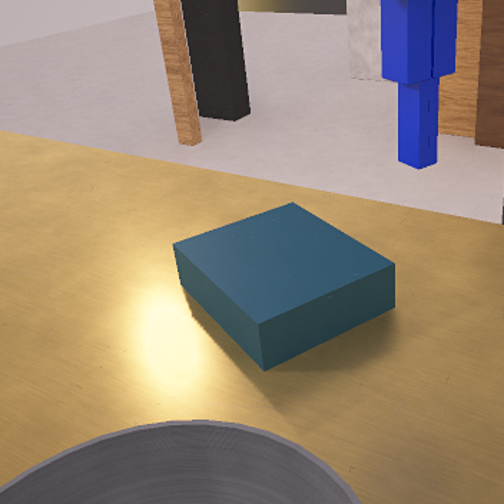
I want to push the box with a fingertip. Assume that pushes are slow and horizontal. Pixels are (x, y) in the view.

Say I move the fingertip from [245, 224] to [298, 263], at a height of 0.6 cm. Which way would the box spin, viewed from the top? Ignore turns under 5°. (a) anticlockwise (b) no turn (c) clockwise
c

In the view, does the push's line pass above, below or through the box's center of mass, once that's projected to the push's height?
Above it

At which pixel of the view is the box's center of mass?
[280, 274]
